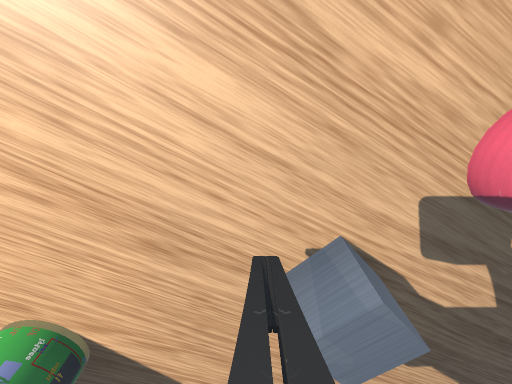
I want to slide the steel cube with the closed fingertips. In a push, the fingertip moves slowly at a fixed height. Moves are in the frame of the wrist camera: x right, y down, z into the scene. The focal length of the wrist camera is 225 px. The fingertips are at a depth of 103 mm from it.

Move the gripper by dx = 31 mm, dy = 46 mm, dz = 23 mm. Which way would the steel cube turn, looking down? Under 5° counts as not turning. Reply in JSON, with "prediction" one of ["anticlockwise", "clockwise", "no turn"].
{"prediction": "anticlockwise"}

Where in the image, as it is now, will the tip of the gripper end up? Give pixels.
(319, 329)

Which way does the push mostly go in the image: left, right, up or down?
down

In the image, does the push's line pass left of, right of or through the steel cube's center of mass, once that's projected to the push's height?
Left of it

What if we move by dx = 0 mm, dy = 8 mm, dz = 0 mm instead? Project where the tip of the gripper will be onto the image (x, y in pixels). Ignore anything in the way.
(265, 276)

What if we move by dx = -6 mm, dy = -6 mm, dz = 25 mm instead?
(253, 235)

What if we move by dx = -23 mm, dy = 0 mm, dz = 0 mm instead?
(214, 258)

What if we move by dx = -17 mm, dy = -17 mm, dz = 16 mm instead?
(231, 216)

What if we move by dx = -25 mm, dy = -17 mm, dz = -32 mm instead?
(190, 233)

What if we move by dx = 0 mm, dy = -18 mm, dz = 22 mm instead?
(263, 214)

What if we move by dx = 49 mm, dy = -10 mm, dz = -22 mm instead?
(404, 248)
